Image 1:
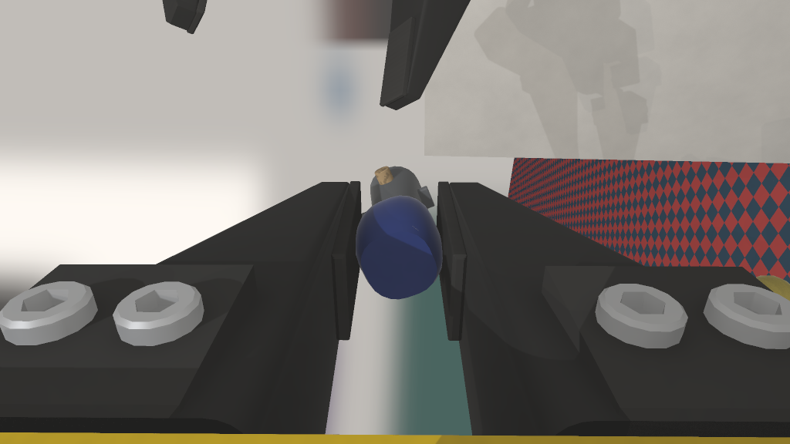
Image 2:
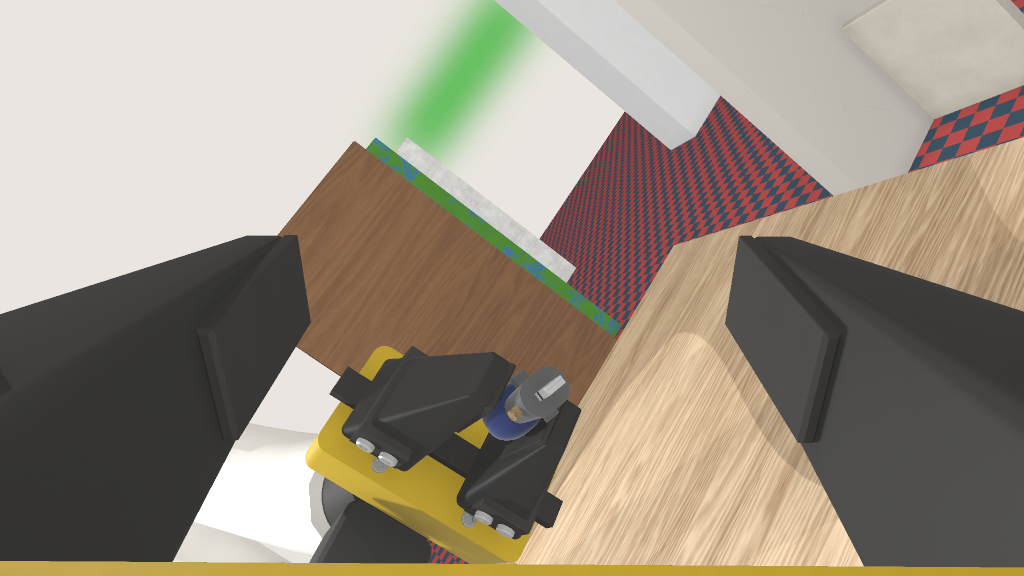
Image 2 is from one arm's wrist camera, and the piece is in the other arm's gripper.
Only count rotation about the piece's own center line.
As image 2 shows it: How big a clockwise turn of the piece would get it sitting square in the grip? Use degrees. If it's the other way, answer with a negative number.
-23
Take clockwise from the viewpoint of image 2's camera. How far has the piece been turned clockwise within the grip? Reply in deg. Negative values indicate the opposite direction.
23
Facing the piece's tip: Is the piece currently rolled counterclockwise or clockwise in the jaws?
clockwise
